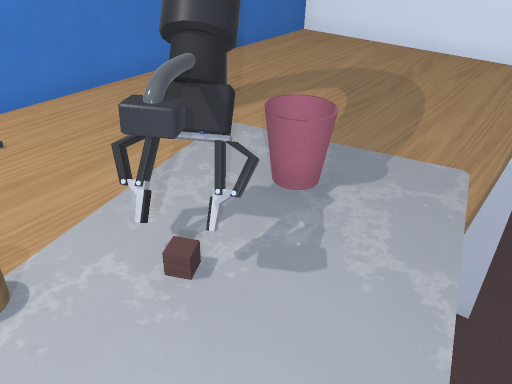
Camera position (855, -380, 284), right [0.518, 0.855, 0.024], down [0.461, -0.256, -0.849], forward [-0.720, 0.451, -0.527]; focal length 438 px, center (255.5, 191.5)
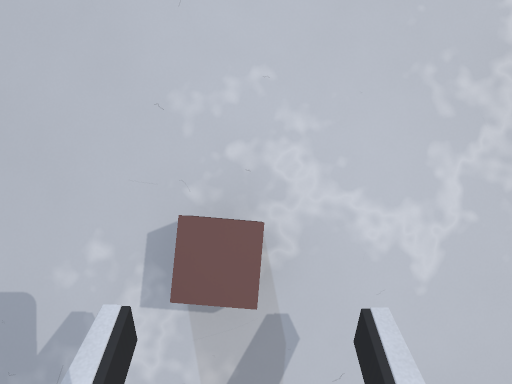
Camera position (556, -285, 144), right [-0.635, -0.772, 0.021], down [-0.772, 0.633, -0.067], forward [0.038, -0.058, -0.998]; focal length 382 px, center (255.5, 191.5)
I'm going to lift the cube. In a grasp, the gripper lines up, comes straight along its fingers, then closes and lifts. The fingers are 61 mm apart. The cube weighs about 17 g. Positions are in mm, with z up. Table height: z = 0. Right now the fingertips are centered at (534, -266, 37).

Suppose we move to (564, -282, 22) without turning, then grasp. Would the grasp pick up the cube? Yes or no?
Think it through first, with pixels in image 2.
Open fingertips: (129, 202) and (320, 205)
Their height above the table: 22 mm
Way in: clear.
The fingers overlap it by 10 mm from their tips.
Width at the pads: 26 mm
Once gripped, the pads press on it head-on.
Weight: about 17 g
Center of mass: (220, 257)
The pads can hold that.
Answer: Yes
